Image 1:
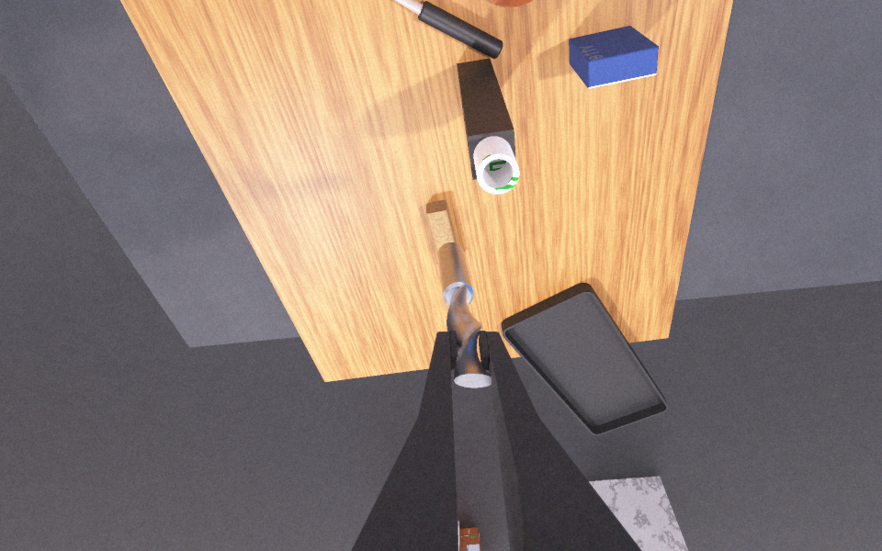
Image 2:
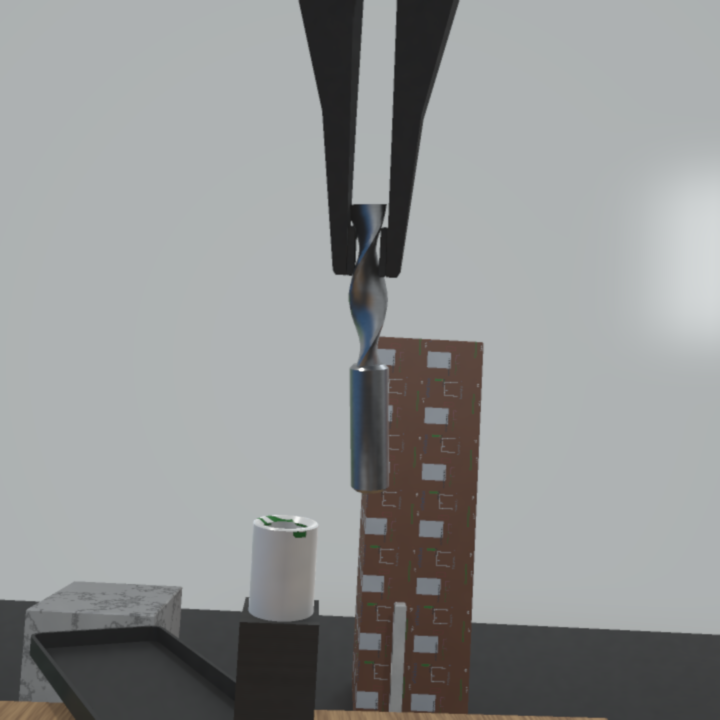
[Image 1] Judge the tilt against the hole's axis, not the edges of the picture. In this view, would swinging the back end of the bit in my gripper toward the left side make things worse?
No
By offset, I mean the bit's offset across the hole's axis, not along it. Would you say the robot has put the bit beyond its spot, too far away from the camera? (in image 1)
Yes
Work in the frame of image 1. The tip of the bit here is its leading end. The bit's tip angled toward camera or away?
away
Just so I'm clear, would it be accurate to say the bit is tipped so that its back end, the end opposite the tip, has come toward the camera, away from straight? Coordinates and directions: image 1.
Yes
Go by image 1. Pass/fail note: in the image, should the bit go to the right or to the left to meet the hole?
To the right
